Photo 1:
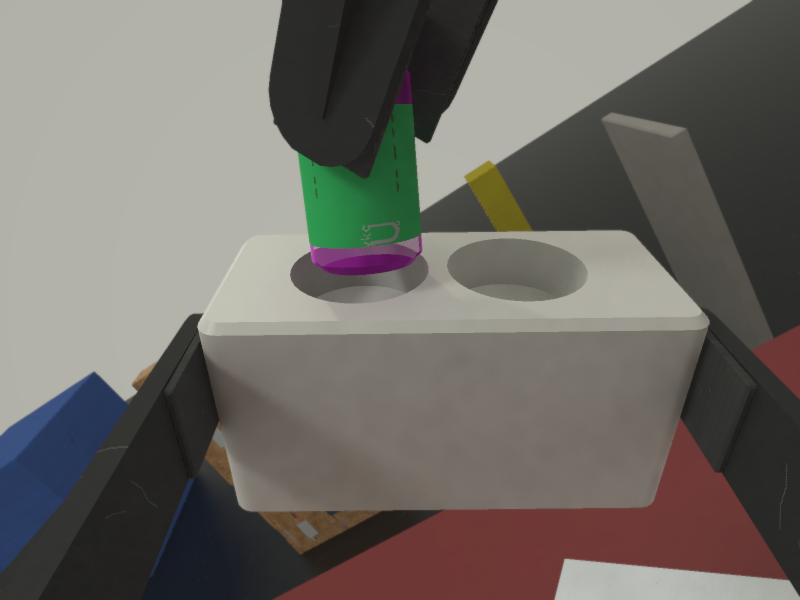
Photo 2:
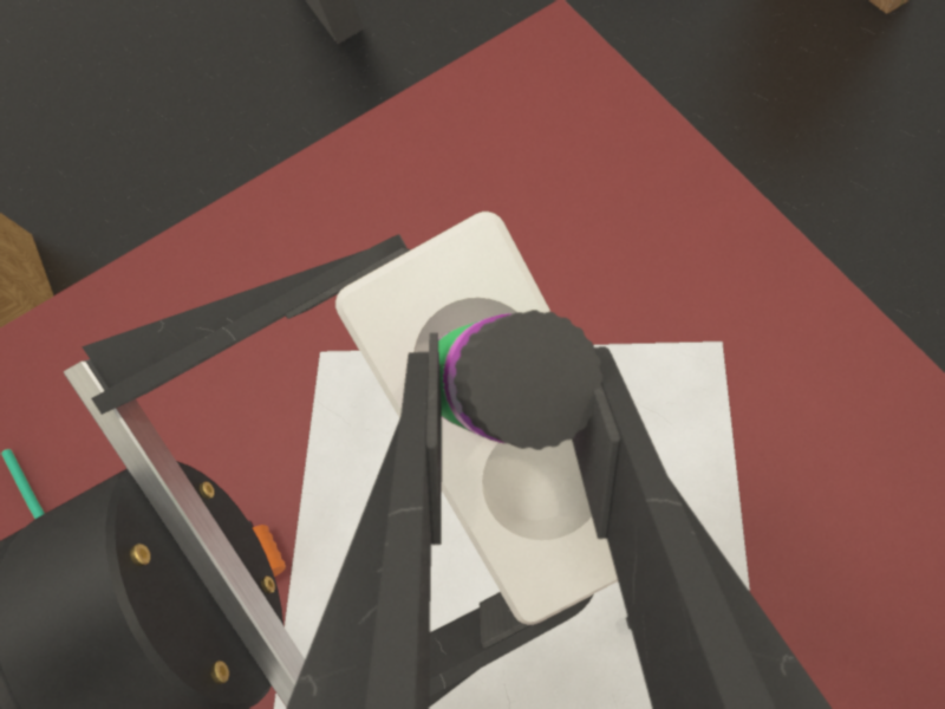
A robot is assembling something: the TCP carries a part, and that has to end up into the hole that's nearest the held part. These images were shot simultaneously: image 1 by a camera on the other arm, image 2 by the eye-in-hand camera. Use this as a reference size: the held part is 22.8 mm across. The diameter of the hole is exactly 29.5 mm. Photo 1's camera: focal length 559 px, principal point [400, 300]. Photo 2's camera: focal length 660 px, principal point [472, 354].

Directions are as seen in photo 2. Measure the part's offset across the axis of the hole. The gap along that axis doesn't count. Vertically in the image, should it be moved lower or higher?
Higher
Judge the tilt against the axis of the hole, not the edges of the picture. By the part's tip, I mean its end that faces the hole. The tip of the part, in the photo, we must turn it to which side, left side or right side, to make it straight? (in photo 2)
right
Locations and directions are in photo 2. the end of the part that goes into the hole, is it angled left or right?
left
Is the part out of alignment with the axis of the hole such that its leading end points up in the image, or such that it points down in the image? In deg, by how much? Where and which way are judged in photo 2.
10.1° down
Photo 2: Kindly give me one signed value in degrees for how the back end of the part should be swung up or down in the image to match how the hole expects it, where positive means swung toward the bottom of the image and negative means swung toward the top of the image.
+10.1°
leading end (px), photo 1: [368, 264]
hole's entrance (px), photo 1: [359, 268]
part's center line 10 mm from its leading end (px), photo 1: [363, 215]
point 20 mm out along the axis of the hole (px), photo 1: [354, 177]
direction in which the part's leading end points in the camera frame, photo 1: [0.08, 0.96, 0.28]
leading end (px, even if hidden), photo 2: [470, 376]
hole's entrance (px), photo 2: [476, 361]
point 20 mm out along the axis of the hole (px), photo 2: [480, 377]
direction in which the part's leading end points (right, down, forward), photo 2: [-0.21, 0.02, 0.98]
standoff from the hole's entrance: 2.5 mm
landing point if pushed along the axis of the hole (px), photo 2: [470, 374]
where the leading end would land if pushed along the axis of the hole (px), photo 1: [368, 274]
